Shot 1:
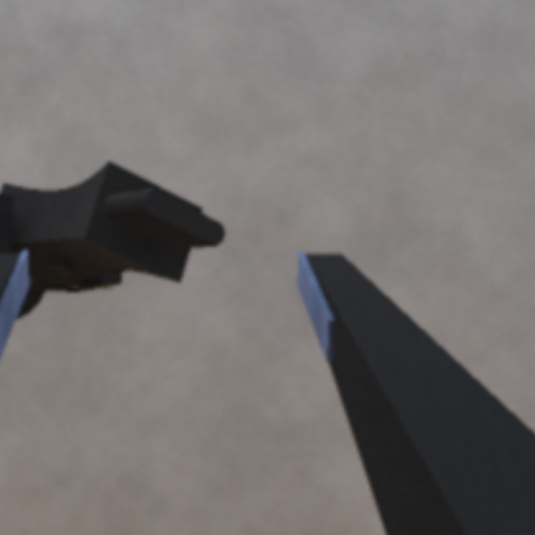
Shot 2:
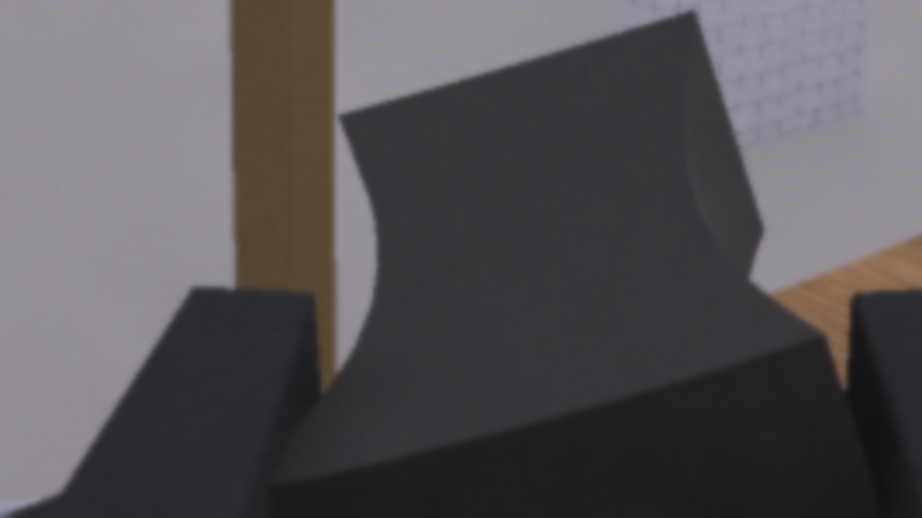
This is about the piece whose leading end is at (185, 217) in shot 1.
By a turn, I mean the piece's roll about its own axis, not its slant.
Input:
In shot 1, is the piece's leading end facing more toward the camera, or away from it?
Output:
toward
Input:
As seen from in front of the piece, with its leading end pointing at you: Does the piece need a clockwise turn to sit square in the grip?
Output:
no
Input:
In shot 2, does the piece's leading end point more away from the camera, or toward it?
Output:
away
